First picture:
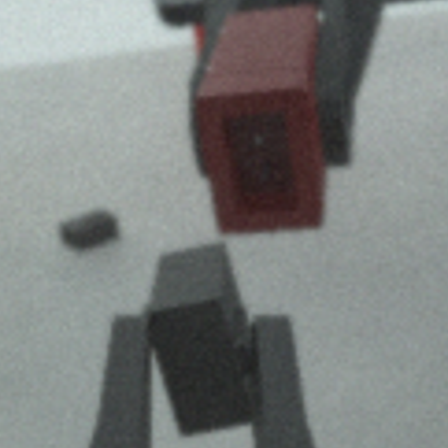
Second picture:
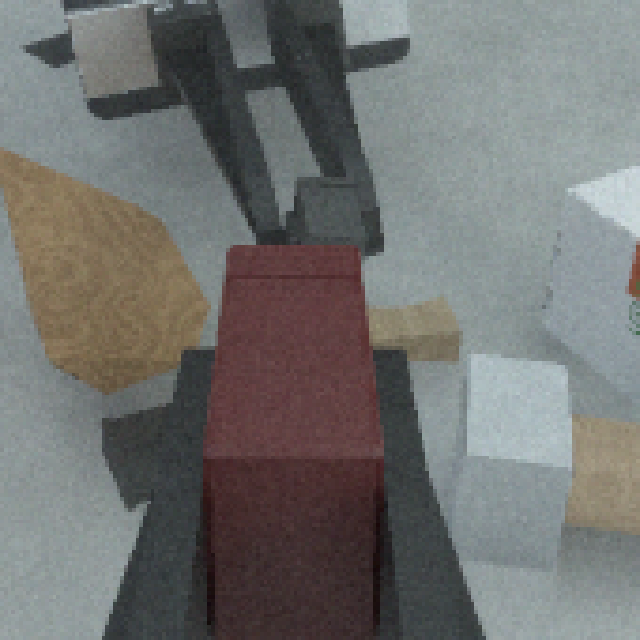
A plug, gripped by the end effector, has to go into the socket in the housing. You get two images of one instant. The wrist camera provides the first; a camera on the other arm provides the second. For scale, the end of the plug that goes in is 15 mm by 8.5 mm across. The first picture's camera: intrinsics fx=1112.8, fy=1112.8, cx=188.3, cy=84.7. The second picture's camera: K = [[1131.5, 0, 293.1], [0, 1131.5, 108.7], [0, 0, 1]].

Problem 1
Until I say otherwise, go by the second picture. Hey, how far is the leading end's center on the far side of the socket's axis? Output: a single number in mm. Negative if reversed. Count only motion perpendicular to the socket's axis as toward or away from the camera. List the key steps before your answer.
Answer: The second picture: leading end at [331, 279], socket at [293, 327]
The first picture: leading end at [207, 298], socket at [260, 164]
Let g be the gap along the axis, d the offset away from the second picture's camera, and s the offset to the right in the second picture
s ≈ 5.3 mm
In the second picture it looks 6.8 mm out along the axis: 0.51 g - 0.86 d + 0.03 s = 6.8
In the first picture it looks 18.1 mm out along the axis: 0.44 g + 0.86 d + 0.26 s = 18.1
Solving: g = 24.6 mm, d = 6.9 mm
Answer: 6.9
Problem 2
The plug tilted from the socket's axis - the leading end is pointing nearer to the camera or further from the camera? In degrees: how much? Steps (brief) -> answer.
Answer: Leading end at [331, 279]
10 mm back along its center line: [324, 244]
If it were straight, that would be at [329, 248]
The difference has a component of 3.7 px nearer to the camera
At about 5.85 px/mm, that's 3.7 / 5.85 = 0.6 mm
Its tail end leans asin(0.6 / 10) = 3° that way, so its leading end points further from the camera
Answer: Further, 3 degrees
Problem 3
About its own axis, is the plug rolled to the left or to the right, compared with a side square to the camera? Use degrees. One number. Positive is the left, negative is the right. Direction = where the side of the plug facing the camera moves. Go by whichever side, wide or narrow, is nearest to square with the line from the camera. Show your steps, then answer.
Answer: Across its leading end, its midline runs from [302, 278] to [360, 281]
Square to the camera, that would run from [303, 286] to [360, 273]
So it's rolled about 18° to the right
Answer: -18
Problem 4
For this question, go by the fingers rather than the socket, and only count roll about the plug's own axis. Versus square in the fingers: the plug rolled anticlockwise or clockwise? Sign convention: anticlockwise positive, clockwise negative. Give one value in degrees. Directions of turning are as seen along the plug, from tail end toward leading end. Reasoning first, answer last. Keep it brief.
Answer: Across its leading end, its midline runs from [302, 278] to [360, 281]
Square in the fingers, that would run from [302, 284] to [360, 274]
So it's rolled about 15° anticlockwise
Answer: 15
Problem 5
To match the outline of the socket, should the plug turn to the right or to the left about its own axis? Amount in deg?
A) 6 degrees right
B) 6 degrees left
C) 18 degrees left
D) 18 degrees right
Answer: B
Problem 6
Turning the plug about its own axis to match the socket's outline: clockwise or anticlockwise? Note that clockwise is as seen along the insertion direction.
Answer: Clockwise
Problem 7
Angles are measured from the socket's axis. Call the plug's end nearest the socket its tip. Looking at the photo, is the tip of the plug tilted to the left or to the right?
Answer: To the right.
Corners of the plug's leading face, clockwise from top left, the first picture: [159, 253], [224, 239], [254, 343], [190, 356]
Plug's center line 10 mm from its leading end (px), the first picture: [202, 339]
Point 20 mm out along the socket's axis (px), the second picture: [293, 252]
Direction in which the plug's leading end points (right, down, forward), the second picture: [0.09, 0.40, -0.91]
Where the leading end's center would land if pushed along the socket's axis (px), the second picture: [337, 375]
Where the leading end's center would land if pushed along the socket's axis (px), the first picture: [229, 208]
